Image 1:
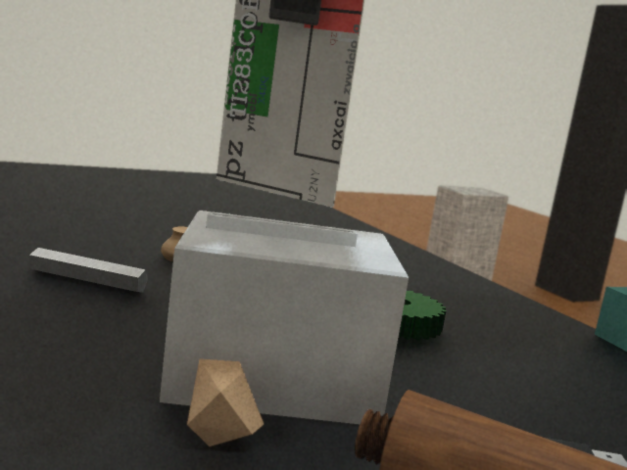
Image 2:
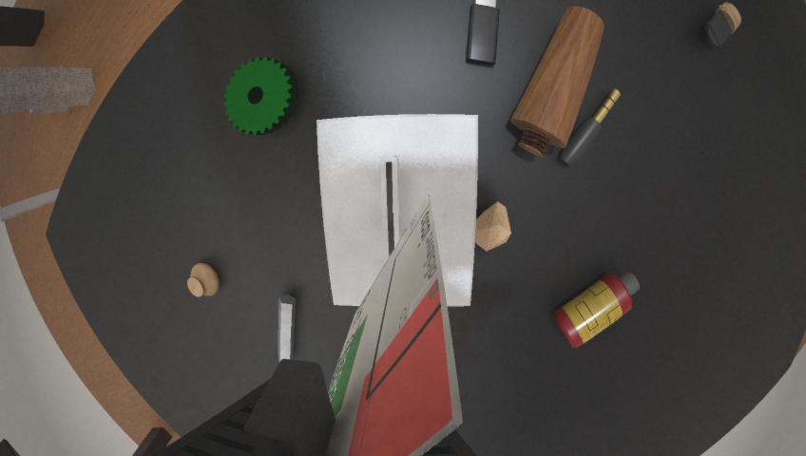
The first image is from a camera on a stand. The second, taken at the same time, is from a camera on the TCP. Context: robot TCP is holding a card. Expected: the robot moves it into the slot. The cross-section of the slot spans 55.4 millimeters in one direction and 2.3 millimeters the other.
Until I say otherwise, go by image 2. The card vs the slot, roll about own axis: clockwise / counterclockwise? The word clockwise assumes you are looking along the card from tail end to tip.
clockwise

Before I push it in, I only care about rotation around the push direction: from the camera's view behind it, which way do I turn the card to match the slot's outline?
Counterclockwise

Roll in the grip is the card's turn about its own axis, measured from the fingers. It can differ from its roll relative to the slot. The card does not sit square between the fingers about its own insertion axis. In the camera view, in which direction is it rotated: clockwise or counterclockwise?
Clockwise

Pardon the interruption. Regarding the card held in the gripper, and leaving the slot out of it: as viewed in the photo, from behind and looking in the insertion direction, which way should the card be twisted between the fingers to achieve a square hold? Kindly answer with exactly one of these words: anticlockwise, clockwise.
anticlockwise

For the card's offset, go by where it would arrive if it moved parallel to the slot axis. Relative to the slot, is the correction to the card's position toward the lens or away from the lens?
Toward the lens

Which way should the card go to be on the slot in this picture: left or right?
left

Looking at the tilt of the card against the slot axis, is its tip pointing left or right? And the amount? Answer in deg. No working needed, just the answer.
0.0°
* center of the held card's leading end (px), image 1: (272, 192)
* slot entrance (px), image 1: (283, 222)
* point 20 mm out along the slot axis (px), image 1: (289, 172)
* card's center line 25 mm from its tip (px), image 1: (280, 128)
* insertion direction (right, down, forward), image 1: [-0.14, 0.96, 0.22]
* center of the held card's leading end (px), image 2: (389, 258)
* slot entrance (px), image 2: (390, 234)
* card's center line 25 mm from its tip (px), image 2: (380, 292)
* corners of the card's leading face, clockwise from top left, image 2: (425, 197), (427, 198), (359, 310), (357, 309)
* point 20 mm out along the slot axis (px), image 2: (385, 252)
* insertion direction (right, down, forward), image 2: [0.03, -0.31, 0.95]
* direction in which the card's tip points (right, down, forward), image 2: [0.03, -0.31, 0.95]
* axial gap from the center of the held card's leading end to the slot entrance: 11.3 mm
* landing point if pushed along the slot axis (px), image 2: (392, 247)
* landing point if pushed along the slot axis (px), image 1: (268, 221)
